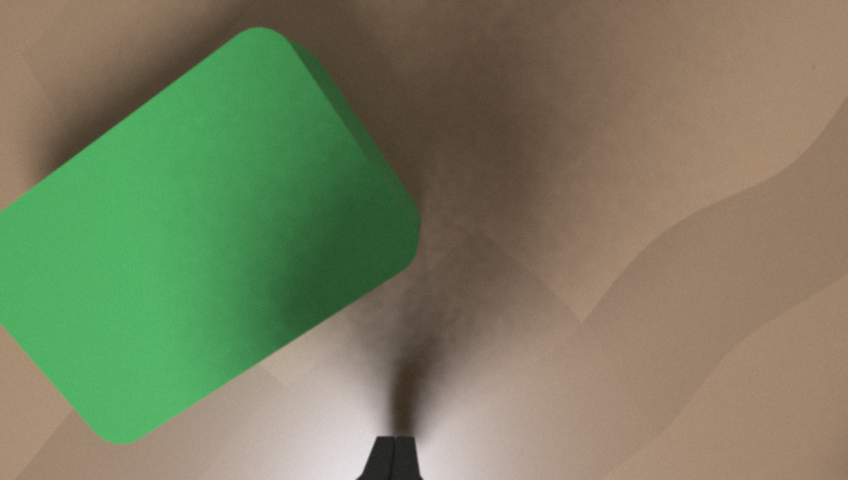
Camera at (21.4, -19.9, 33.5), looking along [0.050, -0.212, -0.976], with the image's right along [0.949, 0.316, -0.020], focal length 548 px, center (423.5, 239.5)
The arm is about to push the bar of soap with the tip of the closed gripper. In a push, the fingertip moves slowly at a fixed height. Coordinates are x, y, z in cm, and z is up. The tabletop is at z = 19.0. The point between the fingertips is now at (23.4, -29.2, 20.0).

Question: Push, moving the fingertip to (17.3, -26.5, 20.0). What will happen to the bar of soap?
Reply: It slides, and turns clockwise by about 25° (seen from above).

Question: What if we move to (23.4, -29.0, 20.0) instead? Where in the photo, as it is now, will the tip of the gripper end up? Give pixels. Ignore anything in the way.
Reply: (398, 459)
